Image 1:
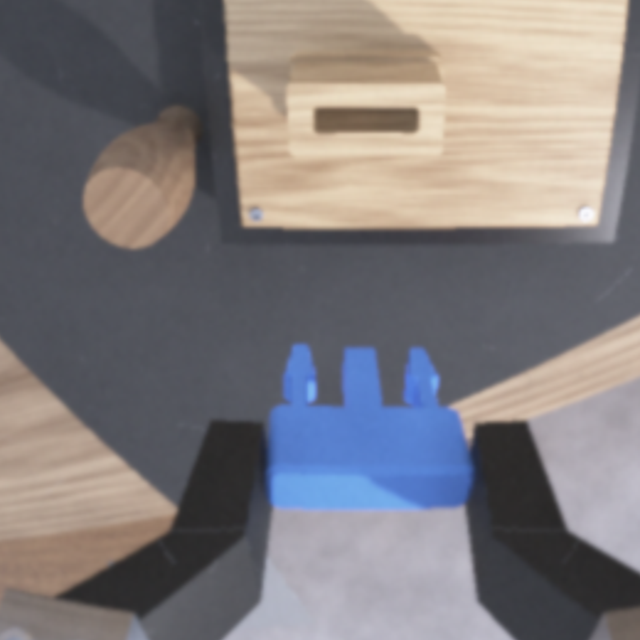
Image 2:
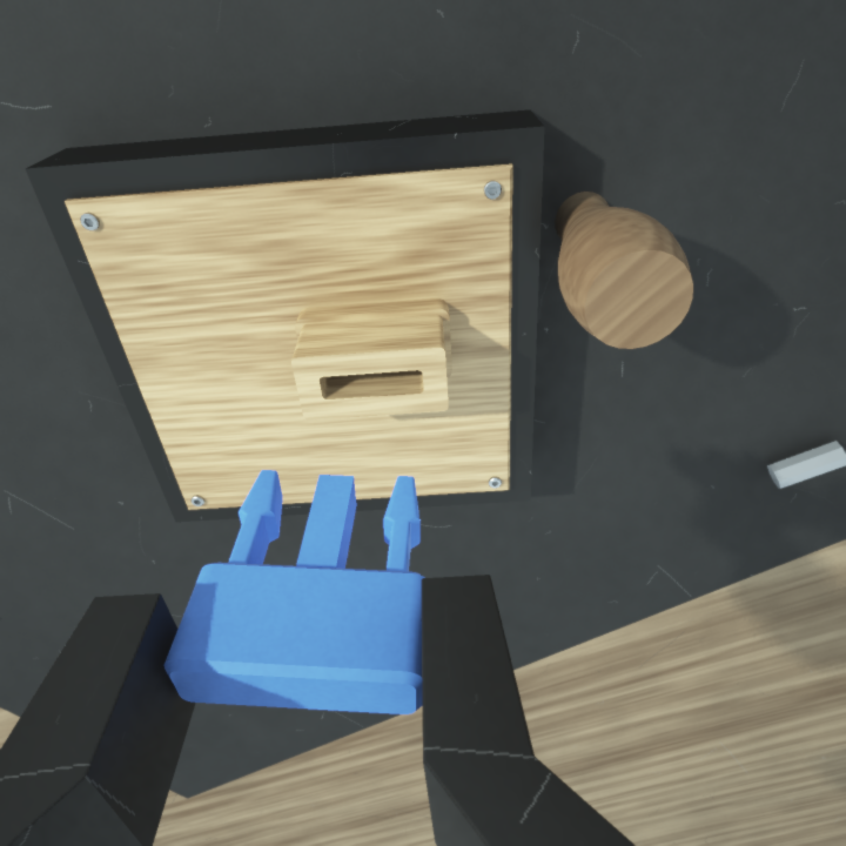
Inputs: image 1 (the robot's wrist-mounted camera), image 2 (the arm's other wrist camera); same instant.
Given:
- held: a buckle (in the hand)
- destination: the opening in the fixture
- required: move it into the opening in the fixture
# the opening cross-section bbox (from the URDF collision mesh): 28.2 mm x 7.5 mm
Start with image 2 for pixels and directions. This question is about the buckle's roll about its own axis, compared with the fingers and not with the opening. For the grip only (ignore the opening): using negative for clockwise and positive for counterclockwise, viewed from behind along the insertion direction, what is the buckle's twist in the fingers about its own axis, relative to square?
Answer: -5°

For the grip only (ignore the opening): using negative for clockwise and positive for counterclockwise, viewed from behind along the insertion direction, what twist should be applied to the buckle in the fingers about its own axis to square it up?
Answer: 5°

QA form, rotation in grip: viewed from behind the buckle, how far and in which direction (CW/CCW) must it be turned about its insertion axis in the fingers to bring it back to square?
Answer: 5° CCW

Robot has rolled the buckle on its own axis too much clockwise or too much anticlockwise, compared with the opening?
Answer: clockwise

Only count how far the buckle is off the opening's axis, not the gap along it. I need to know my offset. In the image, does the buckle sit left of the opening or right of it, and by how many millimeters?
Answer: Left of it, 4.1 mm

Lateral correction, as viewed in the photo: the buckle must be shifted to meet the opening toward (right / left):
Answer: Right

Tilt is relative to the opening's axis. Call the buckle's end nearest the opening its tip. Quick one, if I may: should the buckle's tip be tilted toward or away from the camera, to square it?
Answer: Away

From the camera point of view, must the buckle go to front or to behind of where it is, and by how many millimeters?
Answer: To behind, 22.8 mm

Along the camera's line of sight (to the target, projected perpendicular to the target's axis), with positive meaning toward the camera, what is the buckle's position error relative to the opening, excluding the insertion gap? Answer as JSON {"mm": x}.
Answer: {"mm": 22.8}

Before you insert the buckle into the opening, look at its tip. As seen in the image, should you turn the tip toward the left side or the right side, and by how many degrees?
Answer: The left side, 3 degrees

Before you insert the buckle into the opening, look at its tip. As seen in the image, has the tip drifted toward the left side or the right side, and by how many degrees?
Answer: The right side, 3 degrees

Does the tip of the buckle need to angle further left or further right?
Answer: Further left
